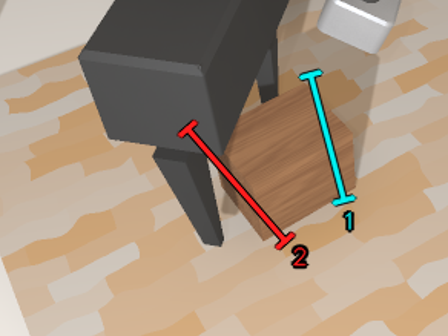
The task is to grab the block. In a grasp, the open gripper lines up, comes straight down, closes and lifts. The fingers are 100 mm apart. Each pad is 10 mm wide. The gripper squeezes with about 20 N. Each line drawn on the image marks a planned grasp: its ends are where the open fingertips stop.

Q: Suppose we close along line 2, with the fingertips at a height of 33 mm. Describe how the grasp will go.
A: It's held firmly, and lifts cleanly.
